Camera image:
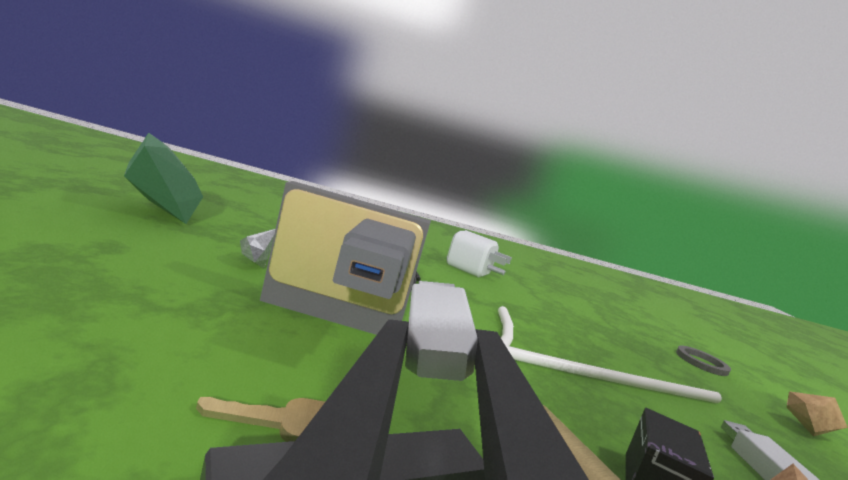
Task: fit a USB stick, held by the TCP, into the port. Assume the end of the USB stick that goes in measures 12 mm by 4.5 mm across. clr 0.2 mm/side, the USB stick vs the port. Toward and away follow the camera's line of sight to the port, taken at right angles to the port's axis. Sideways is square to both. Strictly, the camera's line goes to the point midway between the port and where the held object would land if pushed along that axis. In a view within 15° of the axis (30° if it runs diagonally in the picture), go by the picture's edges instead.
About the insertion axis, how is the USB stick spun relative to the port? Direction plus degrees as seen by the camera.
CCW 10°
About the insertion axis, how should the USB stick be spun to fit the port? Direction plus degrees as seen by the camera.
CW 10°
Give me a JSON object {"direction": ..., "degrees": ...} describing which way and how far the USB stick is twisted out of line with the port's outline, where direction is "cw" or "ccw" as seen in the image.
{"direction": "ccw", "degrees": 10}
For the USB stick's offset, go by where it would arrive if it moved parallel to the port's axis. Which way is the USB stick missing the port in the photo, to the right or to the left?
It's missing it to the right.
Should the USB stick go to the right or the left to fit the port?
It should go to the left.
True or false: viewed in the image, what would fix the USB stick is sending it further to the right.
False
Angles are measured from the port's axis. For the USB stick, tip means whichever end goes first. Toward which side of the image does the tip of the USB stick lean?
Left
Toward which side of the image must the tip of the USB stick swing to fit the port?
Right
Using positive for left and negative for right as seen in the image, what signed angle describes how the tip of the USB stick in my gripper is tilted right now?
3°
